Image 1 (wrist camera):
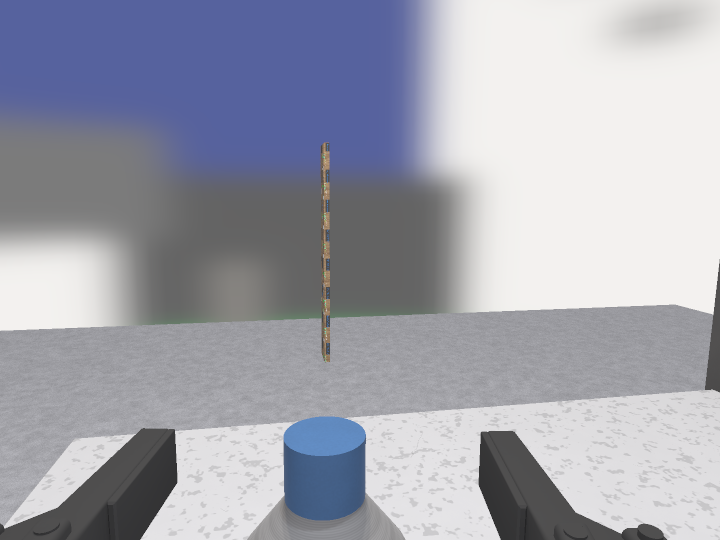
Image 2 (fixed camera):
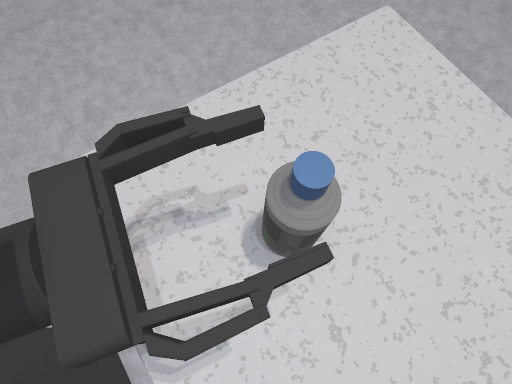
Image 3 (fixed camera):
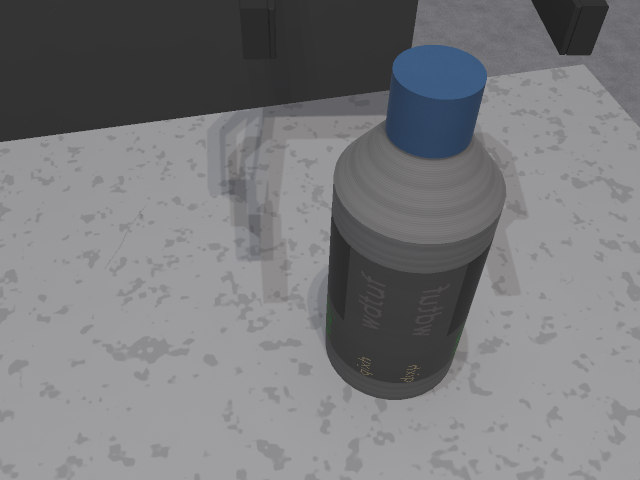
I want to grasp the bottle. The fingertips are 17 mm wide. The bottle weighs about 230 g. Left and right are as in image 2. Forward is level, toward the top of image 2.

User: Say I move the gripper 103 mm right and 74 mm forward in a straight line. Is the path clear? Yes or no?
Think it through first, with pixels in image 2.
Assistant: Path of the gripper's tip: [291, 179] to [426, 90]
Height above the table: 149 mm to 149 mm
After 117 mm, the body of the gripper hits the bottle at [294, 181].
Answer: No
